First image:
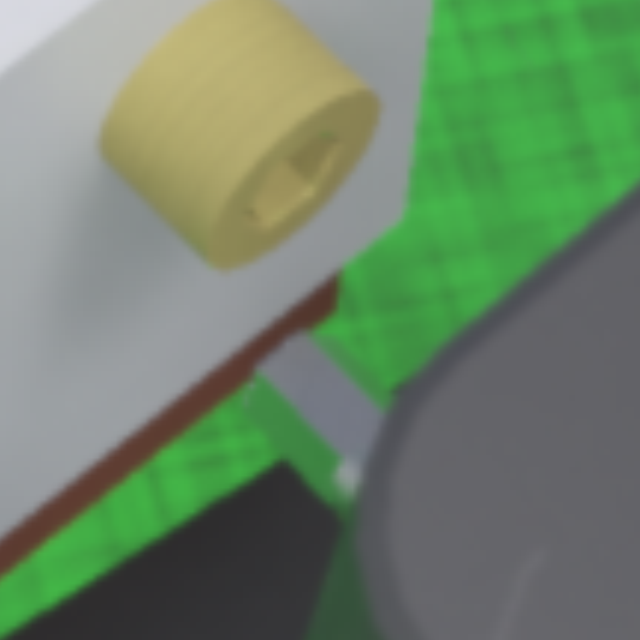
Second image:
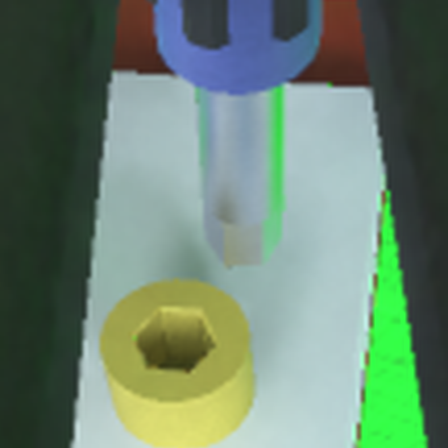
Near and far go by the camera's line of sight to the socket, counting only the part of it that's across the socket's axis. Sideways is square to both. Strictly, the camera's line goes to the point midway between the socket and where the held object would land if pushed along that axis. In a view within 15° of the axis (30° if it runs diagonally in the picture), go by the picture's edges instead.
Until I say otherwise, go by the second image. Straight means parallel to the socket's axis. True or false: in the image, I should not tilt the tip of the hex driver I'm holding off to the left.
True

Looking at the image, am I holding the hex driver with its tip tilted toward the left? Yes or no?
Yes

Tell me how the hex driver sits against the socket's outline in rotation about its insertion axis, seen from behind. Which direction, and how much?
Counterclockwise, 9 degrees

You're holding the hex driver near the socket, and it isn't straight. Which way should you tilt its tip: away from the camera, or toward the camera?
toward

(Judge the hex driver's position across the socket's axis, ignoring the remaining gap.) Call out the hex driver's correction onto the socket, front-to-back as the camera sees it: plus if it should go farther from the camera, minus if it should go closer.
-7.6 mm

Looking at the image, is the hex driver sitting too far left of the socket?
No

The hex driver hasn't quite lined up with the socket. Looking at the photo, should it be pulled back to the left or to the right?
It should be pulled back to the left.

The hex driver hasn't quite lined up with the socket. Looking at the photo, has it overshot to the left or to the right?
It has overshot to the right.
